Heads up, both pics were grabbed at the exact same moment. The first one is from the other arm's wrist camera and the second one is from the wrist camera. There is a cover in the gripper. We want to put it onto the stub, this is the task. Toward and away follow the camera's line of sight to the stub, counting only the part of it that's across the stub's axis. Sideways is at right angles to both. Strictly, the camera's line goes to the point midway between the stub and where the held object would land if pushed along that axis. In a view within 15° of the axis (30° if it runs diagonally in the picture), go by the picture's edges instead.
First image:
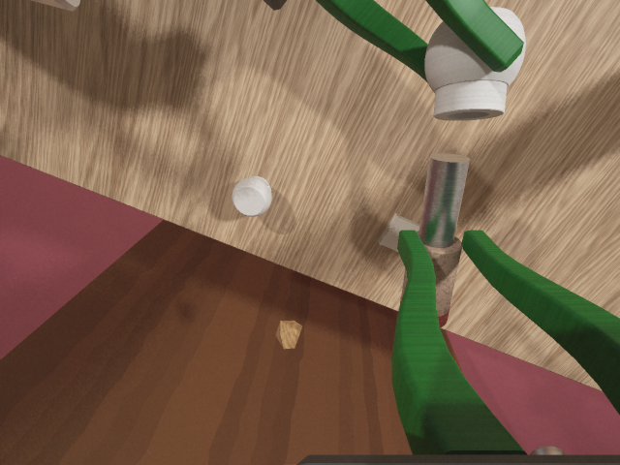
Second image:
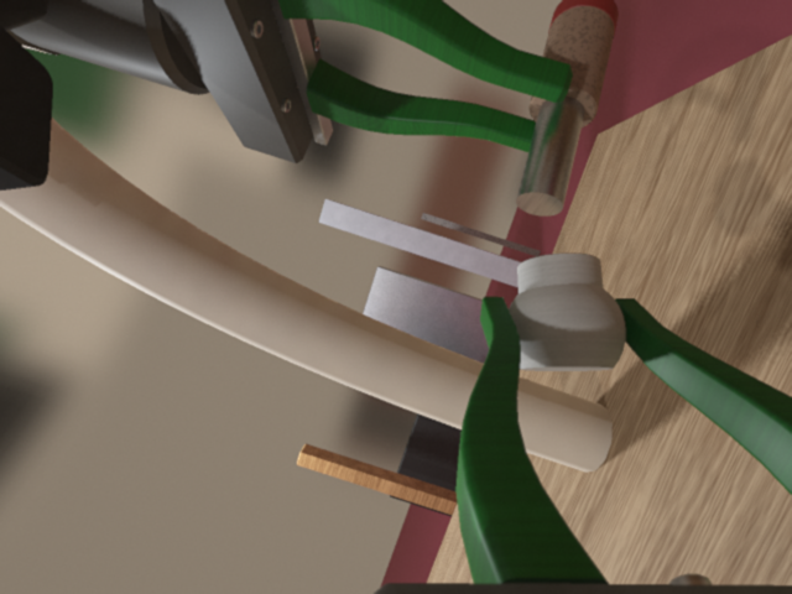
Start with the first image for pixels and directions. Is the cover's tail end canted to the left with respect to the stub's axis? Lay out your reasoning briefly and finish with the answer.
Leading end at (467, 115)
20 mm back along its center line: (471, 61)
If it were straight, that would be at (478, 58)
The difference has a component of 5.6 px to the left
At about 2.91 px/mm, that's 5.6 / 2.91 = 1.9 mm
Its tail end leans asin(1.9 / 20) = 5° that way, so its leading end points to the right
Answer: Yes

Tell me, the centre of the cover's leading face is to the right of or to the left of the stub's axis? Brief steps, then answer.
Leading end at (467, 115), stub at (449, 157)
Gap along the axis ≈ 13.7 mm
Pushed straight on, it lands at (461, 150)
Its miss has a component of 10.2 px to the right
Scale that way ≈ 2.73 px/mm
Offset = 10.2 / 2.73 = 3.7 mm
Answer: Right

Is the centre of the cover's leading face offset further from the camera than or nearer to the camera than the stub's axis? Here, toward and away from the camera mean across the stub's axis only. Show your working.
The first image: leading end at (467, 115), stub at (449, 157)
The second image: leading end at (557, 265), stub at (539, 204)
Let g be the gap along the axis, d the offset away from the first image's camera, and s the offset to the right in the first image
s ≈ 3.8 mm
In the first image it looks 16.5 mm out along the axis: 0.98 g + 0.21 d = 16.5
In the second image it looks 10.0 mm across the axis (right is positive): 0.83 d - 0.56 s = 10.0
Solving: g = 13.7 mm, d = 14.6 mm
Answer: Further

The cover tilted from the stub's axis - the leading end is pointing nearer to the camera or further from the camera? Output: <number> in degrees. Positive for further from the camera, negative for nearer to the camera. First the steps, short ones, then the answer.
If it were straight, the cover would be seen about 84° from end-on
It's seen about 99° from end-on
Its tail end leans 99 - 84 = 15° further from the camera, so its leading end points nearer to the camera
Answer: -15

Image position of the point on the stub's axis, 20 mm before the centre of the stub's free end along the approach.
(459, 100)

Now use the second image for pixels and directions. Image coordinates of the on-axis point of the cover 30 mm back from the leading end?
(564, 359)

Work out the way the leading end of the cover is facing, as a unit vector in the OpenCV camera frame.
[0.01, -0.97, 0.23]

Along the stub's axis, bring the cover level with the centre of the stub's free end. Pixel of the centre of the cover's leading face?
(566, 227)
